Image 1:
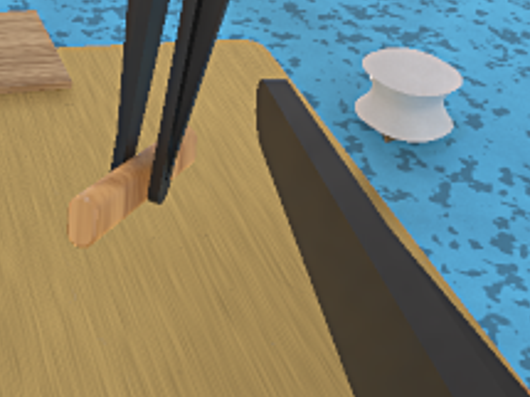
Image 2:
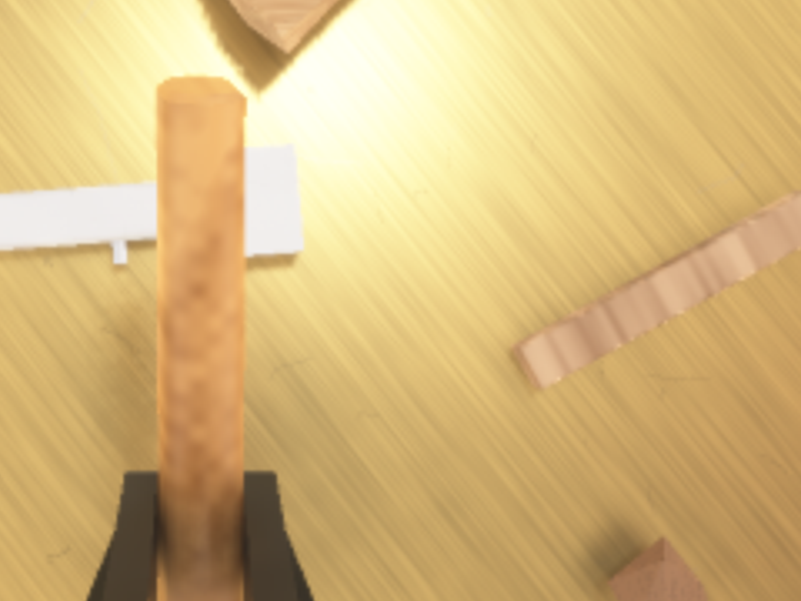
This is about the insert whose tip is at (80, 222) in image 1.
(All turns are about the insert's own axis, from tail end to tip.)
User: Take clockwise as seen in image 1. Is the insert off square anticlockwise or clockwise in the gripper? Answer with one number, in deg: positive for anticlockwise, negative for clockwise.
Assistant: 8
